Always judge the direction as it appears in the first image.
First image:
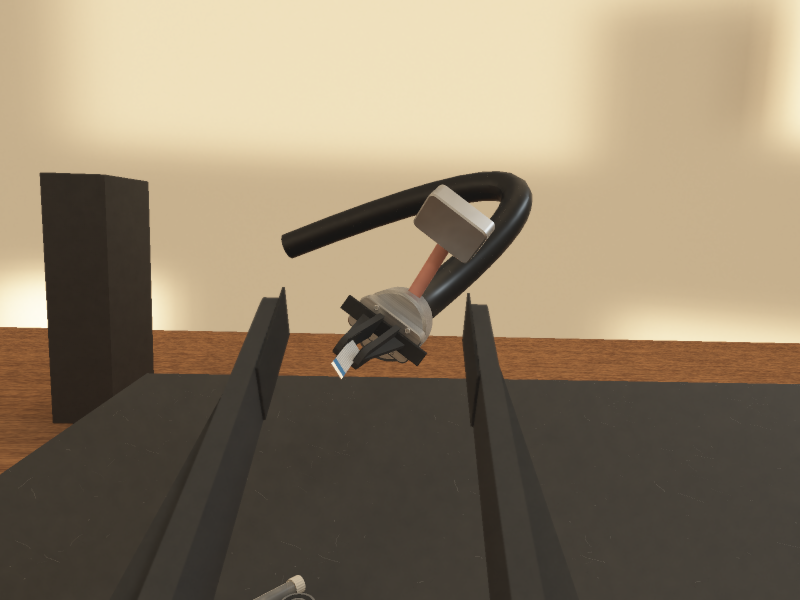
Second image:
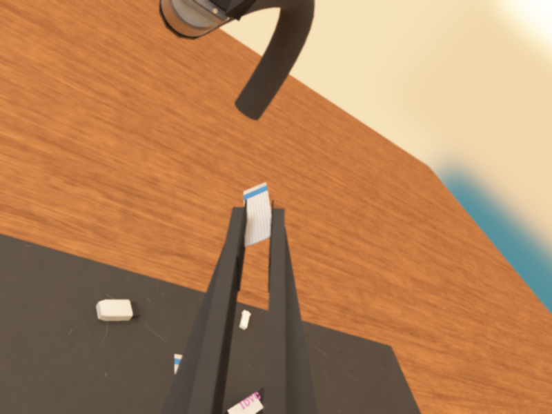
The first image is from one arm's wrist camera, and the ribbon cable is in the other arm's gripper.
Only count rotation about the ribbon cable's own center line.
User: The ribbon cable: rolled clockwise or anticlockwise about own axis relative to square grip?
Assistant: Clockwise

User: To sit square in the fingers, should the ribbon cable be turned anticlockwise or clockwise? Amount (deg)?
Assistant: Anticlockwise, 25°

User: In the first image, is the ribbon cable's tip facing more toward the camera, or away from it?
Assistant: Toward
